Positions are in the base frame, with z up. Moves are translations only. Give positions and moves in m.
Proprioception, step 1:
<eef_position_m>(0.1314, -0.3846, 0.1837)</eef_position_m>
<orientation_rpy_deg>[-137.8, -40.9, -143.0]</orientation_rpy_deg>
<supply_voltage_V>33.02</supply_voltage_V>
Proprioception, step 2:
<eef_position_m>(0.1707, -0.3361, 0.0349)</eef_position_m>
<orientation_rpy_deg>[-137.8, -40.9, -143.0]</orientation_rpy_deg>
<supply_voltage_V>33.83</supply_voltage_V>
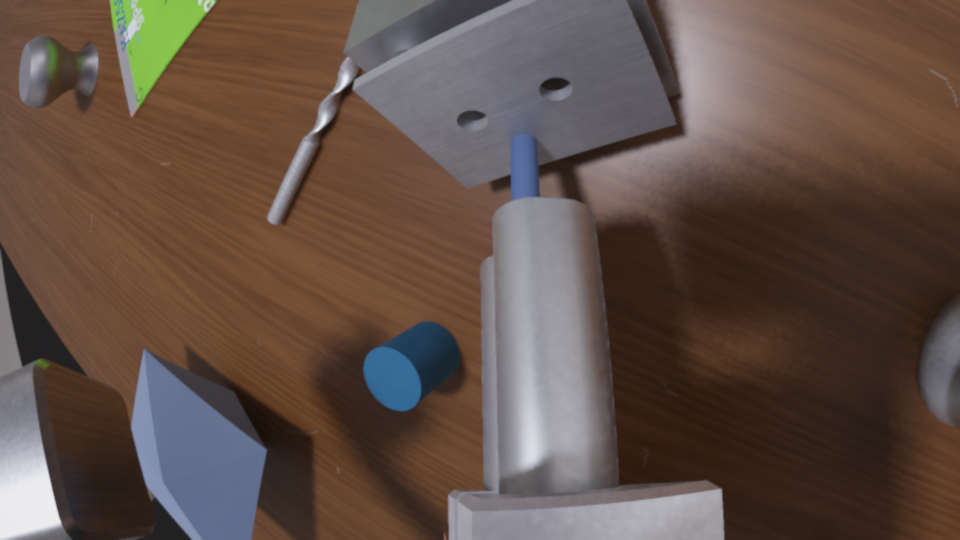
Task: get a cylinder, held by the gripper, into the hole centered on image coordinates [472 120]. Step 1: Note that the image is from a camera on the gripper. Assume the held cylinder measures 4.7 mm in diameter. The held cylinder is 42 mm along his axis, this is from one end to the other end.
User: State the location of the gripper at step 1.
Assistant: (0.1314, -0.3846, 0.1837)
